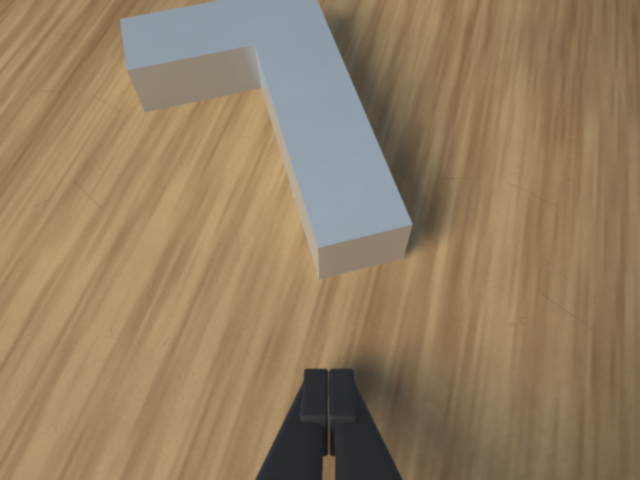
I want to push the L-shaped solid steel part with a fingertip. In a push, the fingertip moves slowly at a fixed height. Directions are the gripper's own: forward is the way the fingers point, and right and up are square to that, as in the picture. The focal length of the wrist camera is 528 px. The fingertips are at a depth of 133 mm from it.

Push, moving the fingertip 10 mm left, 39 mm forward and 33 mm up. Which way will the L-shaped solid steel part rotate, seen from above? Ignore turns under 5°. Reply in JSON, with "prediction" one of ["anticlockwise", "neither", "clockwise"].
{"prediction": "neither"}
